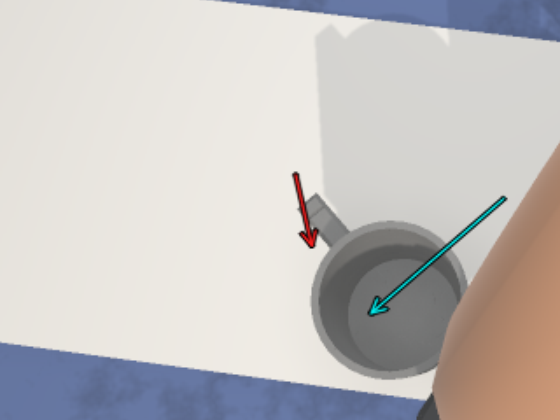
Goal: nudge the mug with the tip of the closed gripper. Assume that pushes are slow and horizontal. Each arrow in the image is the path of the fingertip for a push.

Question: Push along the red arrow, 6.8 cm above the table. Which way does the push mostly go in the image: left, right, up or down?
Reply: down

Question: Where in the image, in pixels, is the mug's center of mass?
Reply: (390, 298)

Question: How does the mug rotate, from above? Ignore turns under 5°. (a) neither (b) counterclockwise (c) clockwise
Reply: b
